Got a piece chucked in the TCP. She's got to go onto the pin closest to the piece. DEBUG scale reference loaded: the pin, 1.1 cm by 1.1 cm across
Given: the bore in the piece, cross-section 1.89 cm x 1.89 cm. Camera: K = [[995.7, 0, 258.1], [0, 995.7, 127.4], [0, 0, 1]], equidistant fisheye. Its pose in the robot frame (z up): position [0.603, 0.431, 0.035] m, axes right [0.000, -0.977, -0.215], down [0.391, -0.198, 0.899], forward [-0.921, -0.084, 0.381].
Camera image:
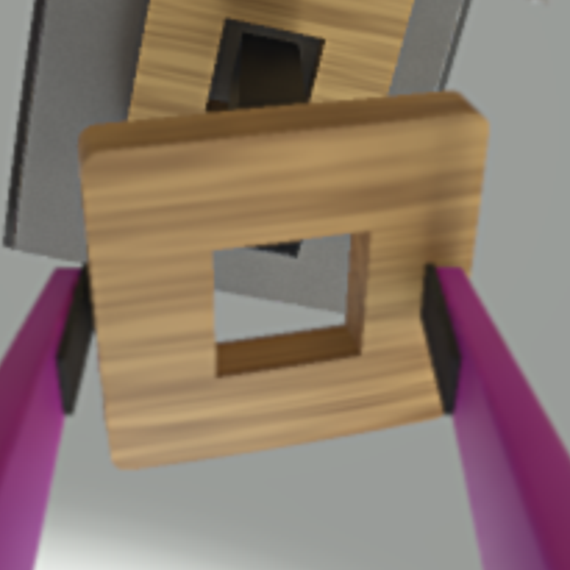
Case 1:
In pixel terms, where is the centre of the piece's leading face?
[277, 274]
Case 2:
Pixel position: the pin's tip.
[266, 219]
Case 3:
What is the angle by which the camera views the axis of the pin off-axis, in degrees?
28 degrees
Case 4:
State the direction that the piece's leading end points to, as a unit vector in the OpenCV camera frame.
[-0.23, -0.43, 0.87]
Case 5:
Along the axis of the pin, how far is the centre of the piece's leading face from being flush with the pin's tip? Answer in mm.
10.2 mm
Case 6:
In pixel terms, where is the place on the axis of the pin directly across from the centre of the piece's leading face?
[267, 258]
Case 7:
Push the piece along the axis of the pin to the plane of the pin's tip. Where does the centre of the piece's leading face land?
[275, 235]
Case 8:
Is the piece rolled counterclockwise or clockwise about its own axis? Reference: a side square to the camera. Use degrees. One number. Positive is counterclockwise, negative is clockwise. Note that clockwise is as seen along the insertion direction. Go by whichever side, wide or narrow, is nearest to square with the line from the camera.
-21
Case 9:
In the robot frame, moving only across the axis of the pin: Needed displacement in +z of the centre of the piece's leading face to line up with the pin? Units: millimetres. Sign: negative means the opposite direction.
-2.0
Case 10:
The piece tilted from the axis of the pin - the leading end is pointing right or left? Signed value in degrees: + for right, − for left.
-13
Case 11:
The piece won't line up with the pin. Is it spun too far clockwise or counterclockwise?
It's spun 12° too far counterclockwise.
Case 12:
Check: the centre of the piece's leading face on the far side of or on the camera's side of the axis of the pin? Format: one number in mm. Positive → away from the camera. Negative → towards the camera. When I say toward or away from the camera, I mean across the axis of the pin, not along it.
2.4
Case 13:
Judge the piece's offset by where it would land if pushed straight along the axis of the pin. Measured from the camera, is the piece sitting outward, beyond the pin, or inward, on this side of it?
Outward
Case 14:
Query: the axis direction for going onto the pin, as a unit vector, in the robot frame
[-1.00, 0.00, 0.00]
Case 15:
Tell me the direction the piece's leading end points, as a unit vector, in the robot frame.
[-0.97, 0.24, 0.00]
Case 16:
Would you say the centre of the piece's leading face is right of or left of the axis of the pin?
Right
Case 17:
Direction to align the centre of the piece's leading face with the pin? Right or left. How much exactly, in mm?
Left, 1.2 mm
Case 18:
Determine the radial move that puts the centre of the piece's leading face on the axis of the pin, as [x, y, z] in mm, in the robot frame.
[0.0, 1.7, -2.0]
